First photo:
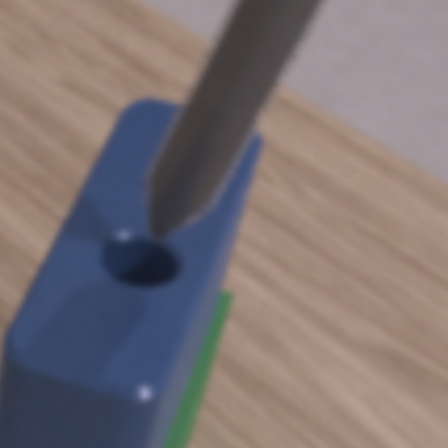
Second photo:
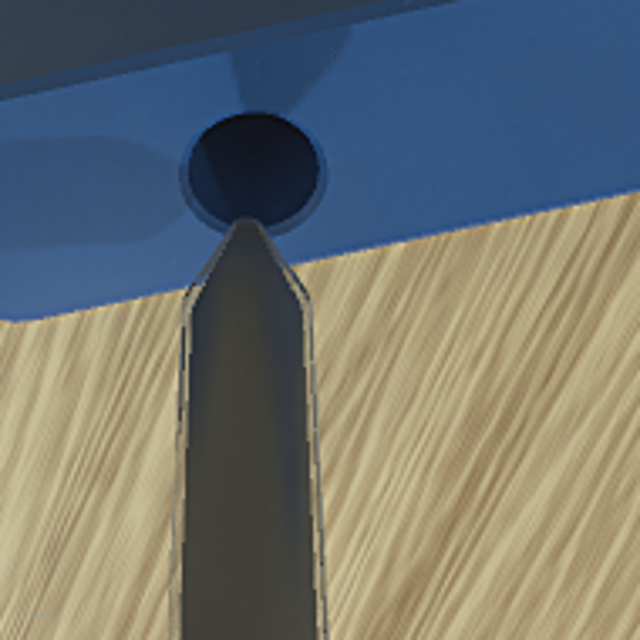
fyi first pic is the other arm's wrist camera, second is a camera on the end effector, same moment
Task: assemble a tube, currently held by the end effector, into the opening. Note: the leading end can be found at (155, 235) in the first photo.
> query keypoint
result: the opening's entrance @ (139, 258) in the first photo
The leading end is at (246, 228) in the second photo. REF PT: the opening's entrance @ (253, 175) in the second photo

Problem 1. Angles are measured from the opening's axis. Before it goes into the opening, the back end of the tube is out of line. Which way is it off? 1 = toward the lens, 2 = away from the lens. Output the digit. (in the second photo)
2

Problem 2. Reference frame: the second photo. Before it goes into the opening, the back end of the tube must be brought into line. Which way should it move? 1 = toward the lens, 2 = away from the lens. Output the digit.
1
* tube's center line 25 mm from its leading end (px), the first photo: (204, 144)
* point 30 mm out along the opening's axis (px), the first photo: (167, 138)
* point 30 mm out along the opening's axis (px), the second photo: (253, 323)
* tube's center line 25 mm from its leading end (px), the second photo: (247, 398)
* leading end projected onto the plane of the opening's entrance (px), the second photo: (246, 193)
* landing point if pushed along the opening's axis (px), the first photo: (148, 265)

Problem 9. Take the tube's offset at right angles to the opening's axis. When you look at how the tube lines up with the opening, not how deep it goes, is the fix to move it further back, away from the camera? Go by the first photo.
Yes

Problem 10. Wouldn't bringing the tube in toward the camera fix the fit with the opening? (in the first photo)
No

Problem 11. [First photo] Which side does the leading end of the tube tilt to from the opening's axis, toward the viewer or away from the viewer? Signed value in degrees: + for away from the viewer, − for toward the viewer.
4

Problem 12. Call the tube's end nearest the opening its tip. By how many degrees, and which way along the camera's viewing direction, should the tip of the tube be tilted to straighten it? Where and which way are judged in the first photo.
4° toward the camera
